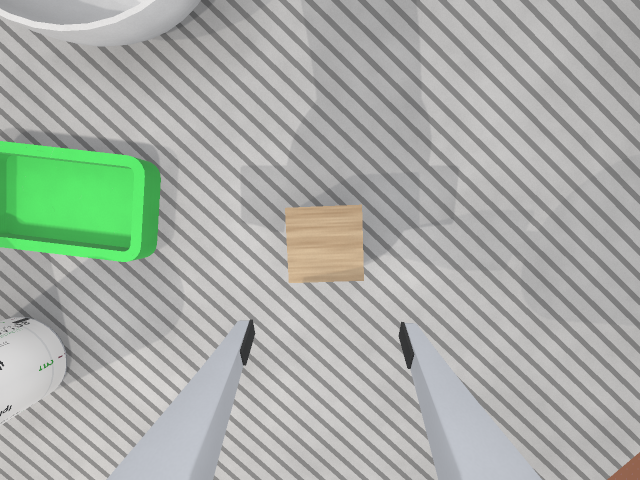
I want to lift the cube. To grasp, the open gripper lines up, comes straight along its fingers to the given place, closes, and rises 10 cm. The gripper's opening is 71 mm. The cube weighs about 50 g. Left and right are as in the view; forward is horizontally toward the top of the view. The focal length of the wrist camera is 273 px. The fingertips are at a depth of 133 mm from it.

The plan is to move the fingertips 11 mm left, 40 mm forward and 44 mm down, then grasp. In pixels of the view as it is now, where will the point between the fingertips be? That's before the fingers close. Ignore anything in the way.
(310, 237)

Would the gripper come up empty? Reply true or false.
false
